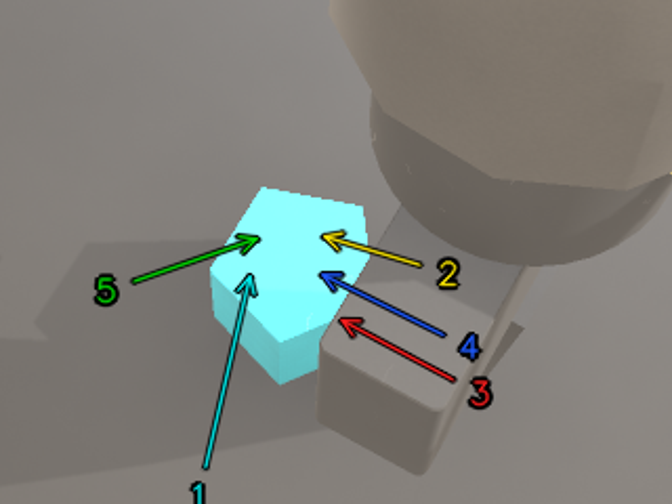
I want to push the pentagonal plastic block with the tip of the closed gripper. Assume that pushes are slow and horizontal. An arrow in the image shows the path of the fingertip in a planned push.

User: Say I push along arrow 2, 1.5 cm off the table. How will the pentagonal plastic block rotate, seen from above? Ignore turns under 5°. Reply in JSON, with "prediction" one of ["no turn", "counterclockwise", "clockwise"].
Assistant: {"prediction": "counterclockwise"}

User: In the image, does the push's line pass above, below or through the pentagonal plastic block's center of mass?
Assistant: Above it

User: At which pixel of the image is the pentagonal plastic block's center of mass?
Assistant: [297, 285]

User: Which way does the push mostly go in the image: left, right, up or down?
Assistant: left
